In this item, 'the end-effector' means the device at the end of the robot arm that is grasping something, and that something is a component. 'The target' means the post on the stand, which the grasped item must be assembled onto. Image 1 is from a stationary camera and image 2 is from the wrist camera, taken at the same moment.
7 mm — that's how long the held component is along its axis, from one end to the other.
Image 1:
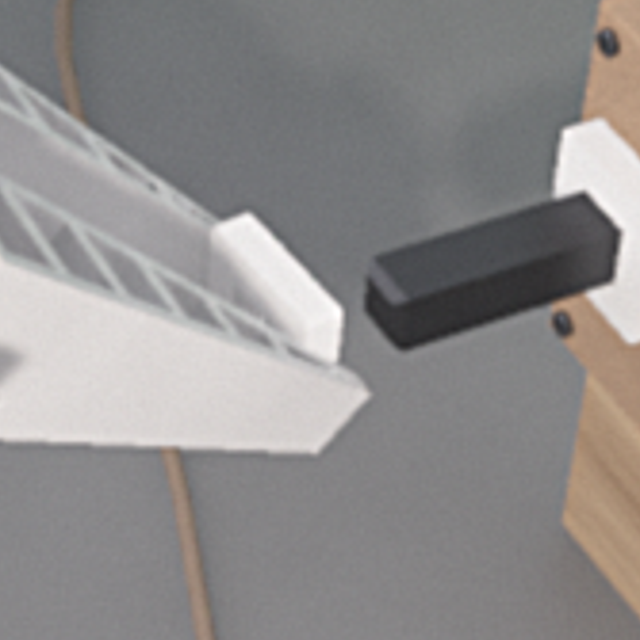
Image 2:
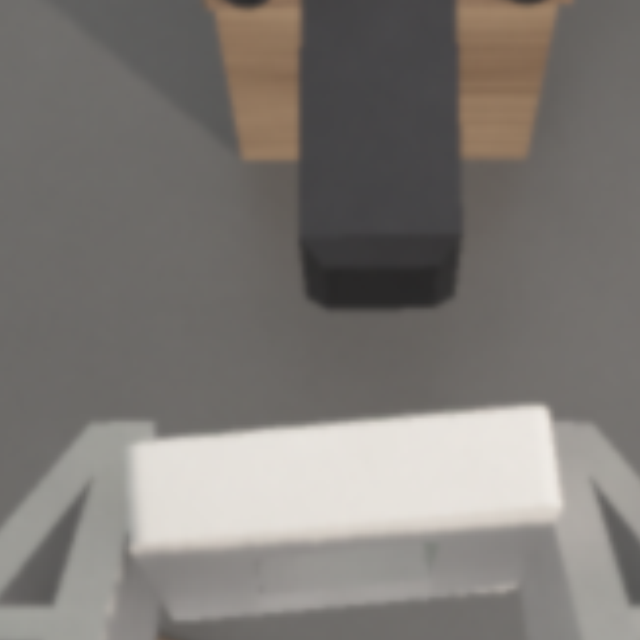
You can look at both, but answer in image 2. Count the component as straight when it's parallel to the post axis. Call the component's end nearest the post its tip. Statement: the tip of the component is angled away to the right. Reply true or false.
false
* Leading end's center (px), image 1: (288, 321)
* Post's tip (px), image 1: (377, 307)
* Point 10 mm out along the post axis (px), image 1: (326, 324)
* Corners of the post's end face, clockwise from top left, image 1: (367, 273), (392, 304), (388, 341), (363, 310)
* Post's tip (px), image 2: (380, 288)
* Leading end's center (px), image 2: (336, 479)
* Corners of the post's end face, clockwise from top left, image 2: (322, 267), (438, 266), (433, 308), (326, 309)
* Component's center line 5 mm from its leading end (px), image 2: (343, 542)
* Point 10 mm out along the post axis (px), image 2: (381, 408)
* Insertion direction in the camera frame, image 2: [0.00, -0.97, 0.26]
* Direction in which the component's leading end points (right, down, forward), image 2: [-0.10, -0.96, 0.27]
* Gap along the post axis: 15.7 mm
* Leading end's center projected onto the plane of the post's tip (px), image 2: (336, 289)
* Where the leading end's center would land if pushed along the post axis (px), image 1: (367, 295)

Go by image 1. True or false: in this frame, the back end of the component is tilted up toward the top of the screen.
False

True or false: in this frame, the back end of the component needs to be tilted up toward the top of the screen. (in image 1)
True

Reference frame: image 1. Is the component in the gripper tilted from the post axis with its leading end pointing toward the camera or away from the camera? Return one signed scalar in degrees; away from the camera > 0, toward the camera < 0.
4
